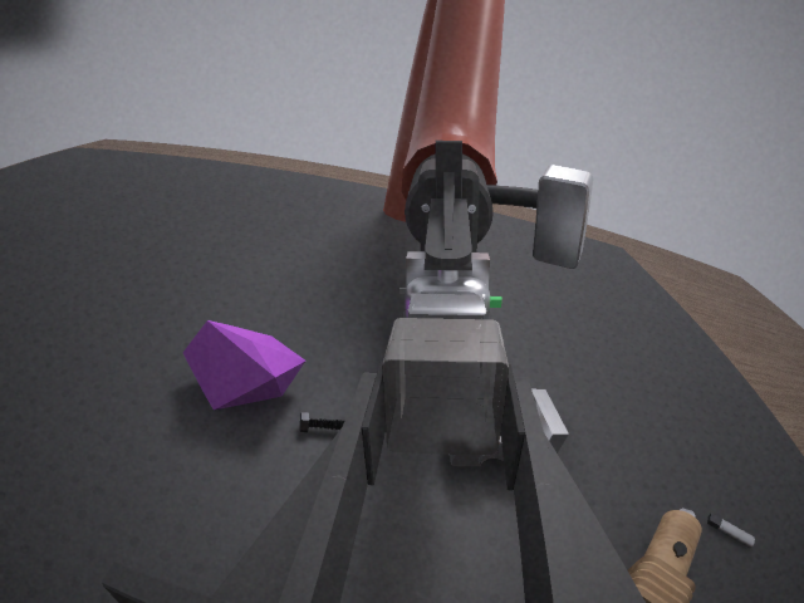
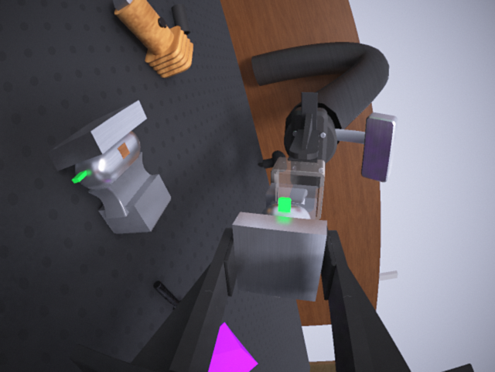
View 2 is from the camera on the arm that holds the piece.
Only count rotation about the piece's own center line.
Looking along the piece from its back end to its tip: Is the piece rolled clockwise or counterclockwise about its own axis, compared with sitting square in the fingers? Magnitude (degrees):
0.0°
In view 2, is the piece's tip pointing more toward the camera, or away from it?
Away
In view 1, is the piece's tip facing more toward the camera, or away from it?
Toward
